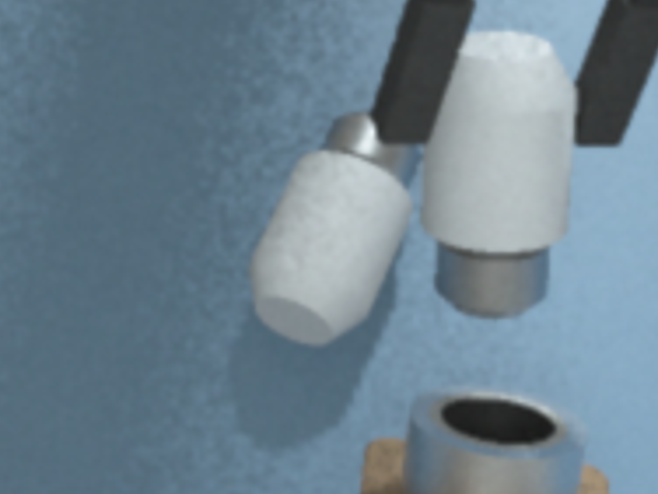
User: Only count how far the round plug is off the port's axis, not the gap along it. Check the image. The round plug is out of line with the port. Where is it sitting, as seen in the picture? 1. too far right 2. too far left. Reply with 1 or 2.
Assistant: 2
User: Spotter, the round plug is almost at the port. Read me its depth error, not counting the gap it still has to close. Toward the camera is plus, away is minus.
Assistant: -2.6 mm
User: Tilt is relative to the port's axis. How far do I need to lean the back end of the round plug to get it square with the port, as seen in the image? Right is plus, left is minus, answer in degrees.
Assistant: 4°
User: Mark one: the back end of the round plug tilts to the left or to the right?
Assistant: left
